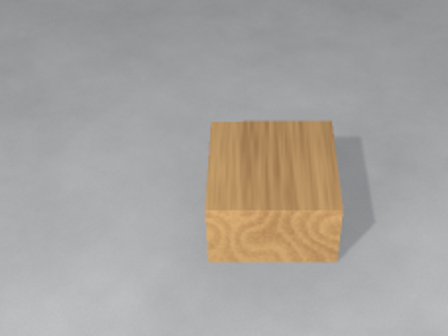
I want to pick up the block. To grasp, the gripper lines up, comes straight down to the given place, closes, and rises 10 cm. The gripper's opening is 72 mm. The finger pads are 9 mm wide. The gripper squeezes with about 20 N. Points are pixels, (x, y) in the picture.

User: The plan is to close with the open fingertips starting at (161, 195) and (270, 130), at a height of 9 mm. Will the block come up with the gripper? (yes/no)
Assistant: no
